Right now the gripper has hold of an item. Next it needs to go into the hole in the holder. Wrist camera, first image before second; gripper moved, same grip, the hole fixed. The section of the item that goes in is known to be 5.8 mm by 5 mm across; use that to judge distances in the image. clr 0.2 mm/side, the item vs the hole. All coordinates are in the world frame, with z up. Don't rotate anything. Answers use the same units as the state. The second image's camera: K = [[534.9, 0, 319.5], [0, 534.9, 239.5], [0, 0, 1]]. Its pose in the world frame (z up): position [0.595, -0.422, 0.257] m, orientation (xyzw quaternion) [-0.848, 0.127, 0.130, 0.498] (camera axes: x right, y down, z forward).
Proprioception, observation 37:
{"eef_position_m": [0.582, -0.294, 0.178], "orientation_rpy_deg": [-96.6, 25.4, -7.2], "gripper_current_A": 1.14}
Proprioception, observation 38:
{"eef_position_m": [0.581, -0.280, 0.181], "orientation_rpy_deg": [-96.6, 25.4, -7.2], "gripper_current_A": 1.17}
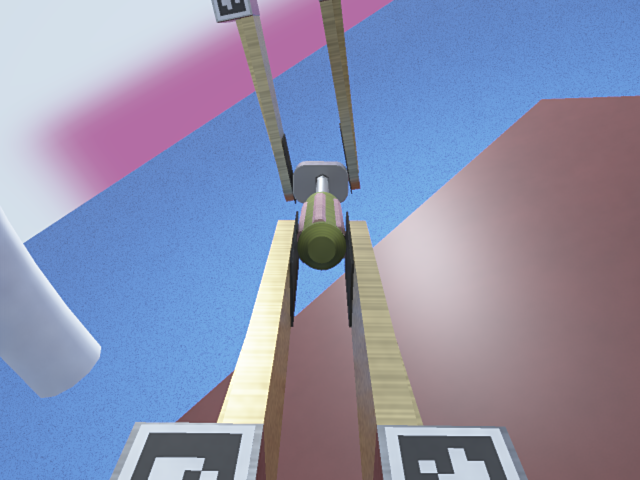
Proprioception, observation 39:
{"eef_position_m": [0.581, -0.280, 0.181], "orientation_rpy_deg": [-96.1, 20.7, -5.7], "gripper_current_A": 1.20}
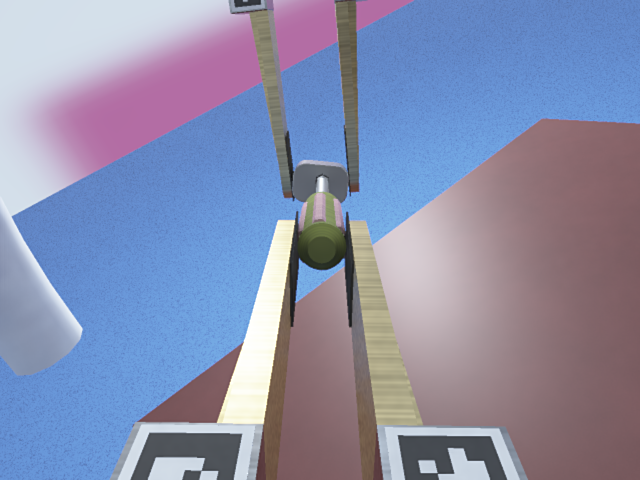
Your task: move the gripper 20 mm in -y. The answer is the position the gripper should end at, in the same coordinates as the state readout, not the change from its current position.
[0.581, -0.300, 0.181]
